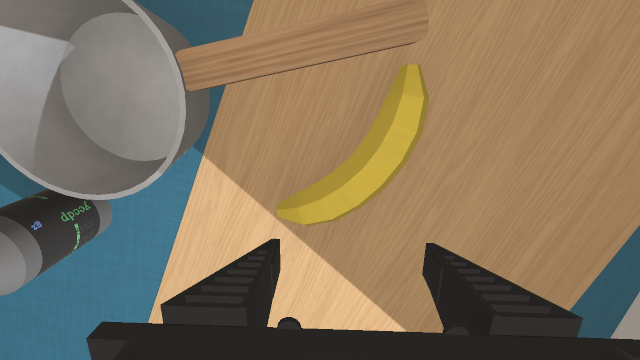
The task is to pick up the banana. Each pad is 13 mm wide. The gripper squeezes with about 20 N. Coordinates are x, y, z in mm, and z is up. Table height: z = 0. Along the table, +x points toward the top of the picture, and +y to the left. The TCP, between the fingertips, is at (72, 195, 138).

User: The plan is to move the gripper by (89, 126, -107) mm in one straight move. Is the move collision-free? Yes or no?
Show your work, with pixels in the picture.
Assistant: Path of the gripper's tip: (351, 256) to (138, 33)
Height above the table: 138 mm to 32 mm
After 146 mm, a finger hits the pan at (216, 54).
Answer: No

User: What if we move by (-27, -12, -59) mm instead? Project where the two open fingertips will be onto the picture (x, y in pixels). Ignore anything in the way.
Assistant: (317, 242) and (410, 244)

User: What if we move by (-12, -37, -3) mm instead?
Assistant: (378, 280) and (516, 284)
